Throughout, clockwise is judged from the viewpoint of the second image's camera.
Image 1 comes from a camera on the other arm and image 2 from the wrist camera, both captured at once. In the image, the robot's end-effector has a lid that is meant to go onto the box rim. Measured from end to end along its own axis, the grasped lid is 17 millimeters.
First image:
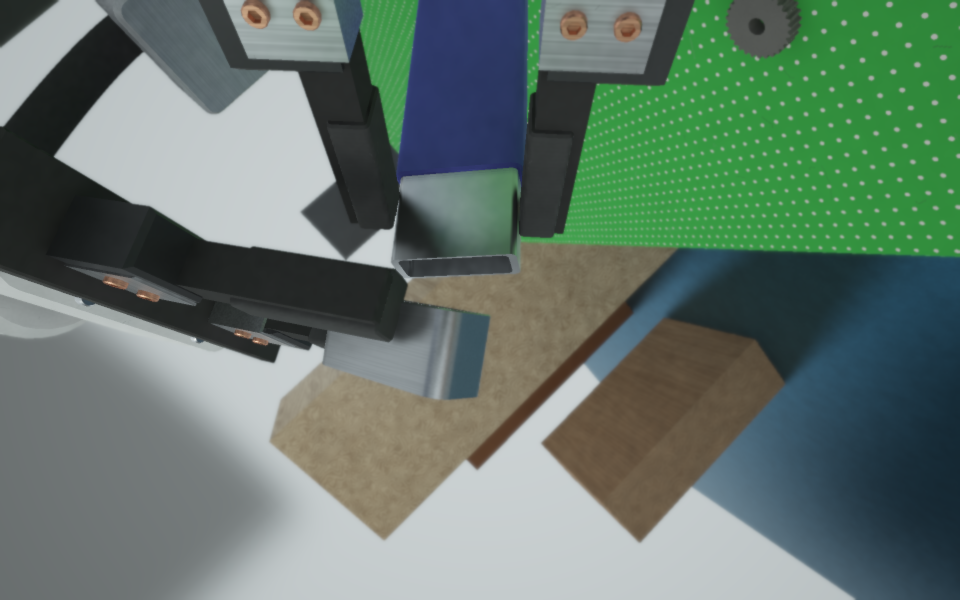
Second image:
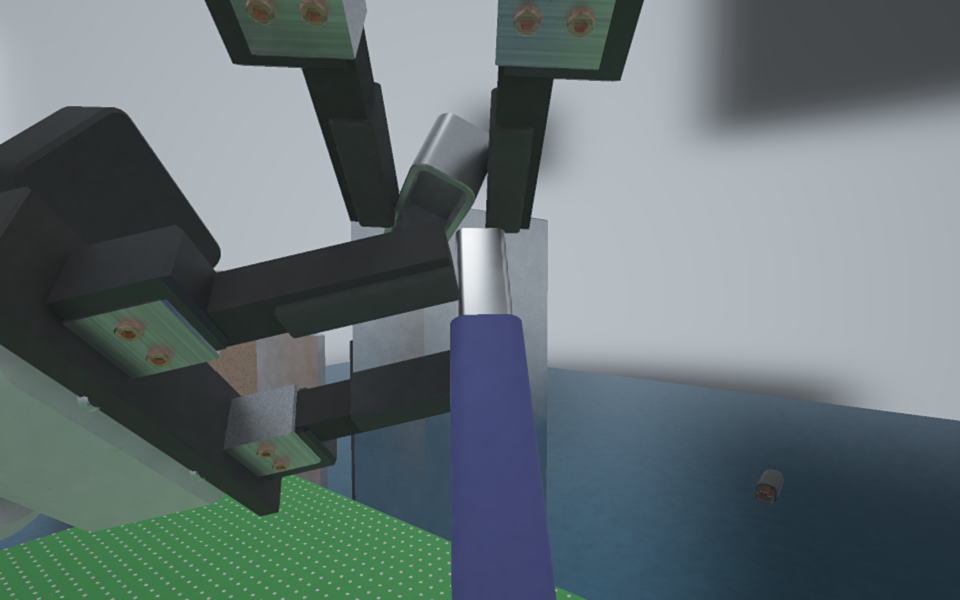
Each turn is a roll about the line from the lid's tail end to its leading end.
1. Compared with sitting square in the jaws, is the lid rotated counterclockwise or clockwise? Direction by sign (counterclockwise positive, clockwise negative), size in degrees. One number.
-21
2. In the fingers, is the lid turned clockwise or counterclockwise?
clockwise
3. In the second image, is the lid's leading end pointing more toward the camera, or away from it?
toward
